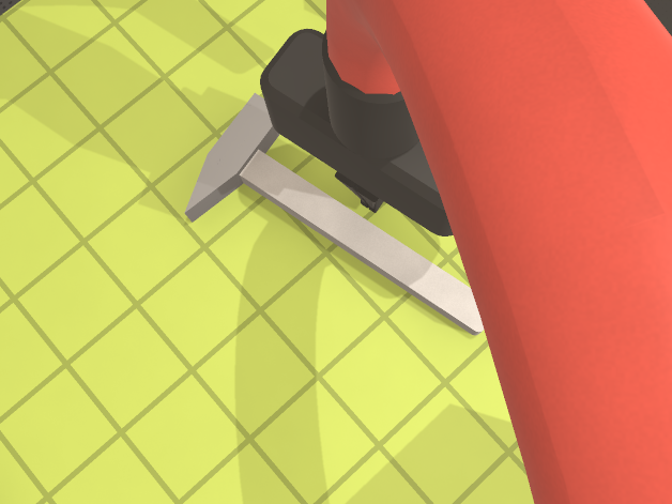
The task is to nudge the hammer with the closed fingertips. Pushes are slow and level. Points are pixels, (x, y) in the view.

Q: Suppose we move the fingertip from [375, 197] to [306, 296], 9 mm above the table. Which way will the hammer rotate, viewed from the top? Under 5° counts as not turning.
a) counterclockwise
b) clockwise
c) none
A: b
